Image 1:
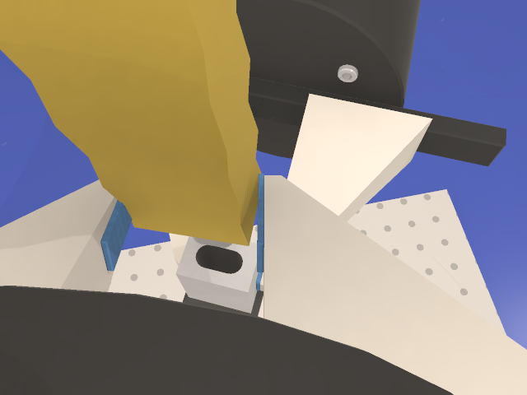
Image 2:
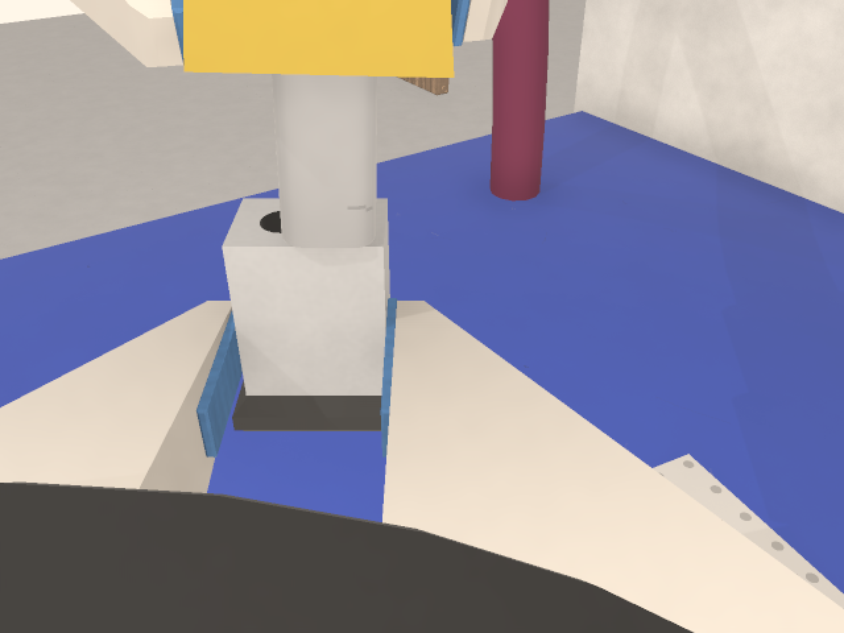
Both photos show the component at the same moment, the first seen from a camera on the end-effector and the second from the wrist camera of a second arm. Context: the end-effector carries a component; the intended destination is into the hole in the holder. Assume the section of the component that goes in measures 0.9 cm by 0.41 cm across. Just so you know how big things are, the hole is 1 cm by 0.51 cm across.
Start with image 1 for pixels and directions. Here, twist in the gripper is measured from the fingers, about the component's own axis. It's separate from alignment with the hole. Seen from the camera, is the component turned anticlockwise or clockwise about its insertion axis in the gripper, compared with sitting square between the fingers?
Clockwise
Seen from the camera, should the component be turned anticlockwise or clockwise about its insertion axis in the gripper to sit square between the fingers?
Anticlockwise
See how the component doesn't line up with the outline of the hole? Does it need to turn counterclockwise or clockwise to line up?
clockwise
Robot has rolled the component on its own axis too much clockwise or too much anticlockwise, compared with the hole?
anticlockwise
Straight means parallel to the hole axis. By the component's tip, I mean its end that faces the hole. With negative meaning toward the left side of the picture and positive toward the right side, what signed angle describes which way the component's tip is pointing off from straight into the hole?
+3°
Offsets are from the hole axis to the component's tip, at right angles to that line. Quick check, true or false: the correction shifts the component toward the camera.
True
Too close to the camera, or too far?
Too far.
